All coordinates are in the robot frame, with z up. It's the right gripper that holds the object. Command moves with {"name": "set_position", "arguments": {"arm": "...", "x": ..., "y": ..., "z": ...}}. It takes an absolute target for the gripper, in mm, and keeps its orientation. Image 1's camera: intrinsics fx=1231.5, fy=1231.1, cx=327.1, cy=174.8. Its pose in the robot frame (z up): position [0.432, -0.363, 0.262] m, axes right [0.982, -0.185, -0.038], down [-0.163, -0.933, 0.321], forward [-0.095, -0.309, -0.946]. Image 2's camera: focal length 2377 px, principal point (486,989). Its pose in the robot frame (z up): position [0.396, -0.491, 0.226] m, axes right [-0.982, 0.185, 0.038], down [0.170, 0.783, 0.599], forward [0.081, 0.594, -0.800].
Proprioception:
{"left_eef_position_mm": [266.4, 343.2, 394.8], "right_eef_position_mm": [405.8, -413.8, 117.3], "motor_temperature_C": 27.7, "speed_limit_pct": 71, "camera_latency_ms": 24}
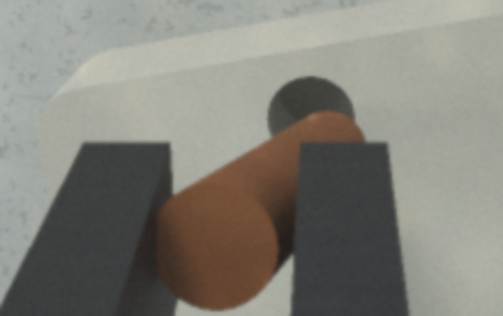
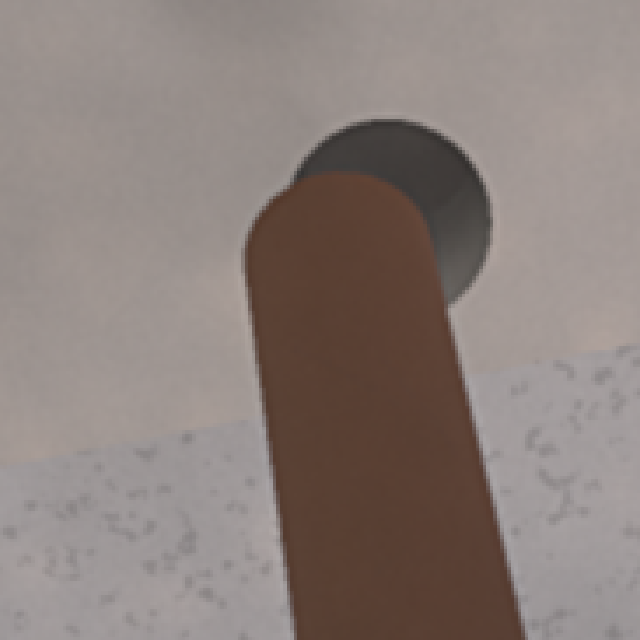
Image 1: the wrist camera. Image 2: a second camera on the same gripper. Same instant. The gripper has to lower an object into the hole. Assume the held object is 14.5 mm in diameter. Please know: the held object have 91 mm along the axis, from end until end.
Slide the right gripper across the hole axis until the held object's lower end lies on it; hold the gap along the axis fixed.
{"name": "set_position", "arguments": {"arm": "right", "x": 402.4, "y": -411.1, "z": 117.3}}

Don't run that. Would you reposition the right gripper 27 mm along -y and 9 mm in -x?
{"name": "set_position", "arguments": {"arm": "right", "x": 396.8, "y": -440.8, "z": 117.3}}
